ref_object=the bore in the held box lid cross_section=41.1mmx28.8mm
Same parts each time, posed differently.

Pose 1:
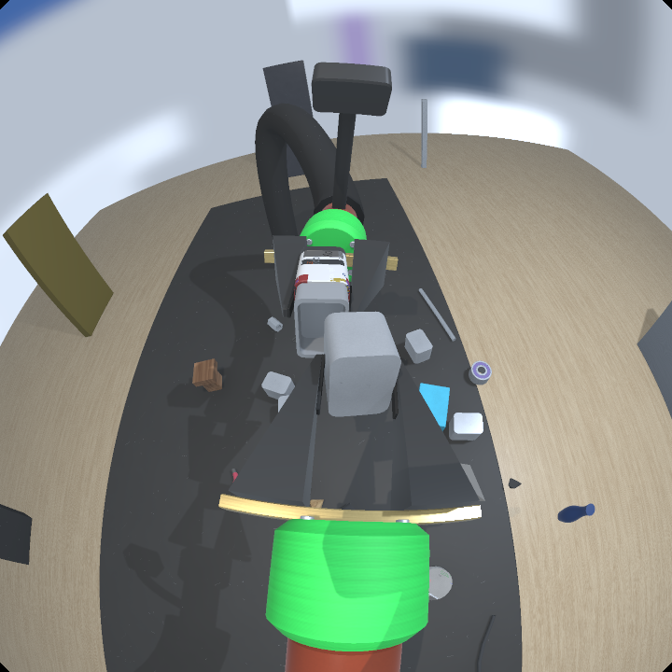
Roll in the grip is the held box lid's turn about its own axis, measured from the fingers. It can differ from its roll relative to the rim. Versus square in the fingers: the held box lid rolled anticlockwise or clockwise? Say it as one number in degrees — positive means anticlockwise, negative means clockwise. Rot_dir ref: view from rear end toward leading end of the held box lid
-0.2
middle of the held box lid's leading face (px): (352, 344)
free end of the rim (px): (321, 330)
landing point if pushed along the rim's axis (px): (352, 341)
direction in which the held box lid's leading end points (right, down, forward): [-0.11, -0.65, 0.75]

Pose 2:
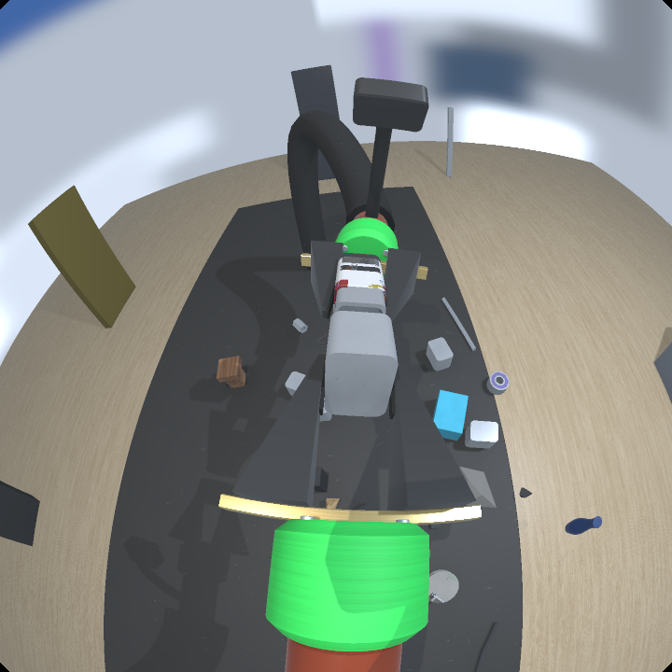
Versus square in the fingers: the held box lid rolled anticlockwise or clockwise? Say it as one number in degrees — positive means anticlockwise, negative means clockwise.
0.0
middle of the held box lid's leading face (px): (358, 344)
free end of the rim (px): (358, 332)
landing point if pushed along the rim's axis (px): (358, 332)
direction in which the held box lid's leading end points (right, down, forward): [0.06, -0.62, 0.78]

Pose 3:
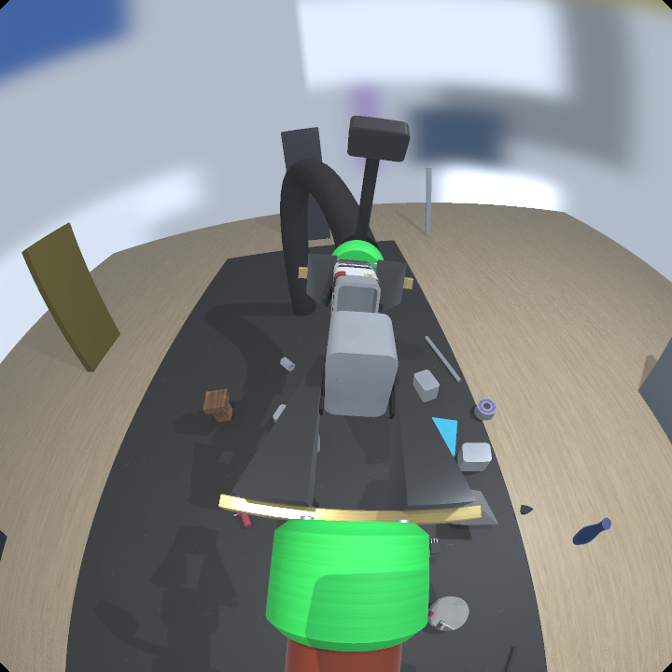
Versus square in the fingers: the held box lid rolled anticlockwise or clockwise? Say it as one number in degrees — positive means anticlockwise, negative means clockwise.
-0.4
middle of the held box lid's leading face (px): (358, 344)
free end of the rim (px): (355, 313)
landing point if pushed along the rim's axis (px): (355, 322)
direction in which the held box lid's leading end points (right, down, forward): [0.06, -0.62, 0.78]

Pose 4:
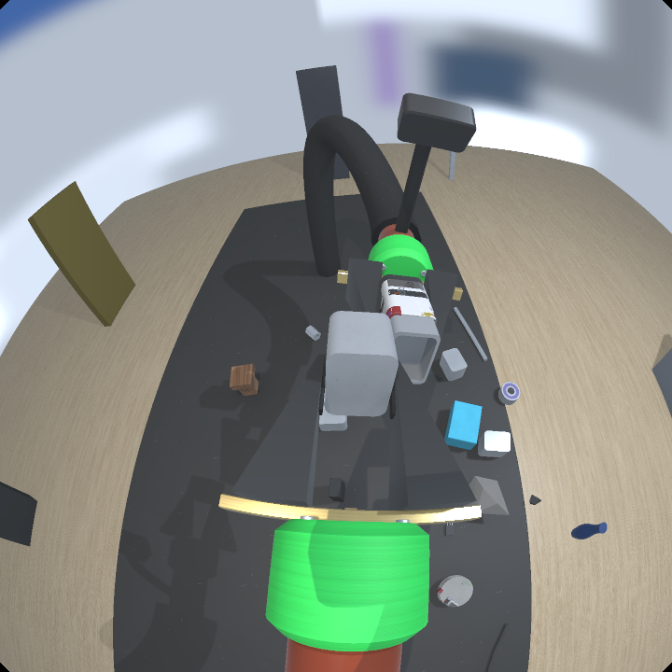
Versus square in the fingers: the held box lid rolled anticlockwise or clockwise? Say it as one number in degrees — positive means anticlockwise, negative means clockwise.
0.0
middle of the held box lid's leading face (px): (357, 344)
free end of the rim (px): (410, 360)
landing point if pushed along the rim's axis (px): (357, 343)
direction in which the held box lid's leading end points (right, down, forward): [0.03, -0.62, 0.78]

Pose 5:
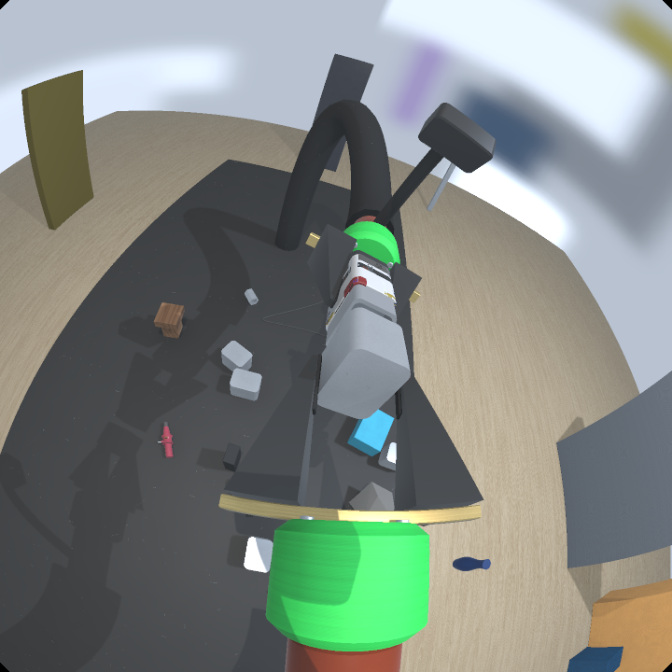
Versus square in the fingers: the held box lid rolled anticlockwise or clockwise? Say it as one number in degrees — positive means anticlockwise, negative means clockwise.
-24.9
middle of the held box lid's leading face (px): (360, 345)
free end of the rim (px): (360, 332)
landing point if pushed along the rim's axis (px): (360, 333)
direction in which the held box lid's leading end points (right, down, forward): [0.06, -0.62, 0.78]

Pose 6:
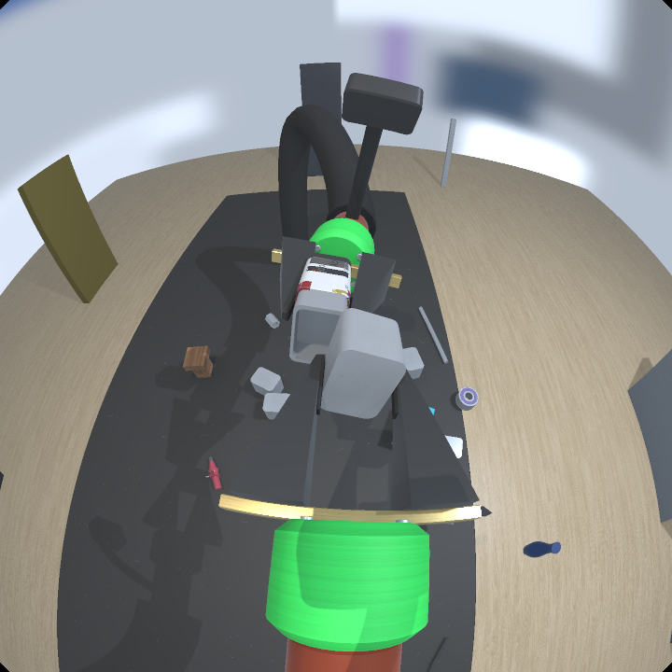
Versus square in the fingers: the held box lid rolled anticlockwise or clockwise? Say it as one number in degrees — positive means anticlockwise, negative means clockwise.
-14.3
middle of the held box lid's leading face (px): (359, 345)
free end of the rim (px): (316, 338)
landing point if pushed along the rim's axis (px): (359, 343)
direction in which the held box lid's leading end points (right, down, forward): [0.06, -0.62, 0.78]

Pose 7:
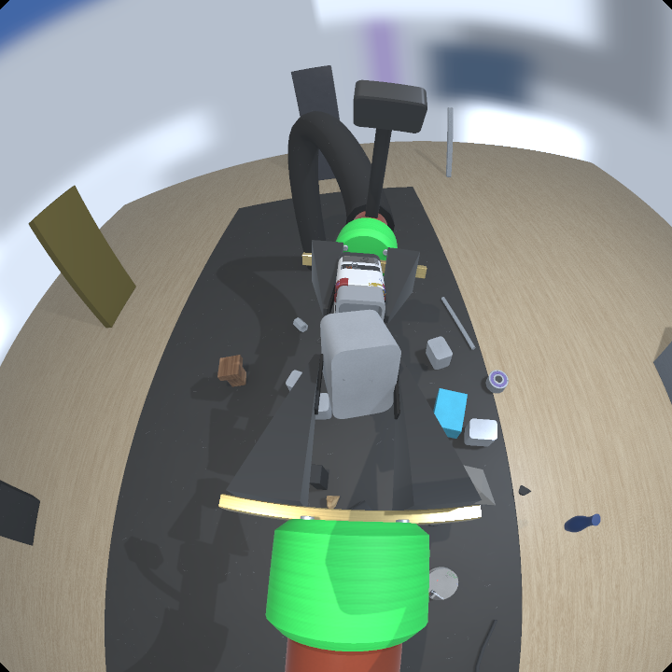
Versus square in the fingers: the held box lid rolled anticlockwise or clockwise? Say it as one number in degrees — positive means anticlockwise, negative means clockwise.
3.2
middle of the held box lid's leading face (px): (349, 346)
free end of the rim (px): (358, 329)
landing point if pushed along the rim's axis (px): (350, 328)
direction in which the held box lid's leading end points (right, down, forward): [-0.19, -0.55, 0.81]

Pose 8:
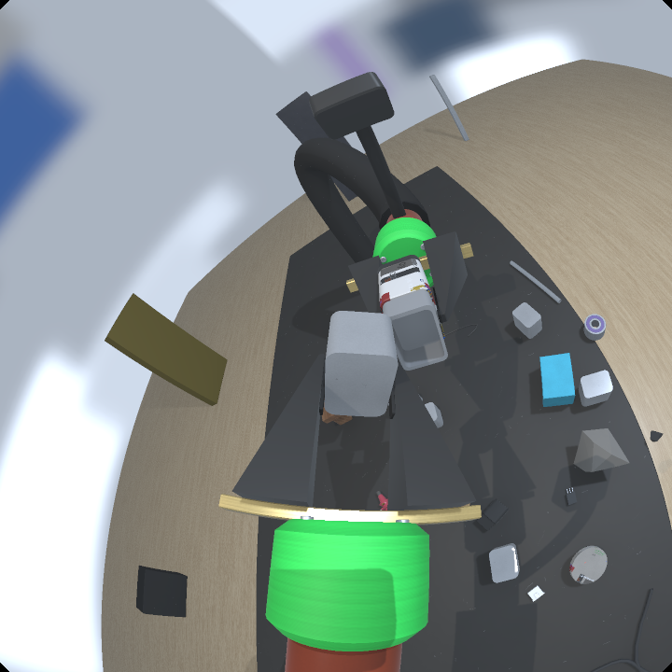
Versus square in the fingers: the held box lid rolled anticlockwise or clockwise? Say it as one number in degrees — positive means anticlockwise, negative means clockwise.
0.0
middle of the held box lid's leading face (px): (358, 344)
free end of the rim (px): (417, 340)
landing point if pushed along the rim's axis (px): (358, 343)
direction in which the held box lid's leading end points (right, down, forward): [0.06, -0.62, 0.78]
